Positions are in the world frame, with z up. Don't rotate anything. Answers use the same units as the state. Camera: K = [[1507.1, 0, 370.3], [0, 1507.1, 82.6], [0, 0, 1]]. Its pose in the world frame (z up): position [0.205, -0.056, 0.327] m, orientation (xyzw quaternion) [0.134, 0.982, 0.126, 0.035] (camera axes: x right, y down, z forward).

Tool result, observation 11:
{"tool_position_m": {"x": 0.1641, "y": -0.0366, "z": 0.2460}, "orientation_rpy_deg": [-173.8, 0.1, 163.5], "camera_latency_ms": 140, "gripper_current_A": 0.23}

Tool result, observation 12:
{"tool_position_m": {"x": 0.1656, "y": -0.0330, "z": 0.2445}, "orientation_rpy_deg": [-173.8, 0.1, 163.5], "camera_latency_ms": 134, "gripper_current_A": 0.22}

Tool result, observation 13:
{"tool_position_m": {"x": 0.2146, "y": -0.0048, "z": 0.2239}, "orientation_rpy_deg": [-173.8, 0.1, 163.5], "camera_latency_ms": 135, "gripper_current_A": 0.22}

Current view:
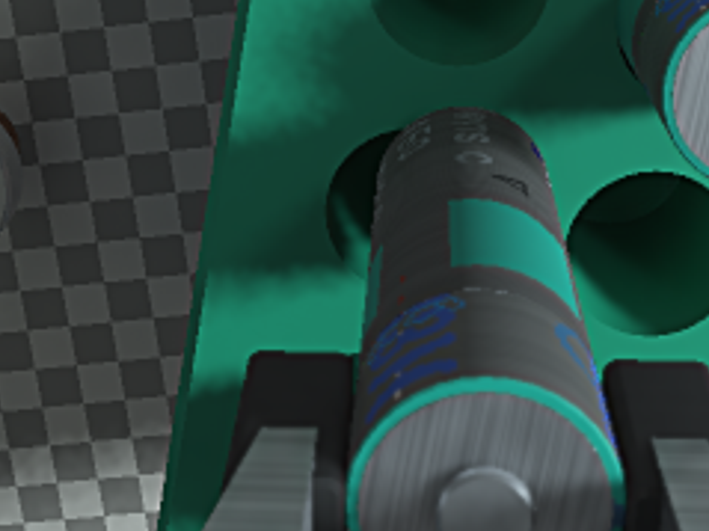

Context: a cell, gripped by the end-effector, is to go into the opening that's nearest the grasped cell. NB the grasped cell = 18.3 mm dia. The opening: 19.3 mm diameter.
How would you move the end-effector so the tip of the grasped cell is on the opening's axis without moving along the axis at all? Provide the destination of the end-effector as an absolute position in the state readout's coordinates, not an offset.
{"x": 0.2207, "y": -0.0026, "z": 0.2239}

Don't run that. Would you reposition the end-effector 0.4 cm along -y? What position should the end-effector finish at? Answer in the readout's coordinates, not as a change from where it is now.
{"x": 0.2146, "y": -0.0088, "z": 0.2239}

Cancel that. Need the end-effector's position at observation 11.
{"x": 0.1641, "y": -0.0366, "z": 0.2460}
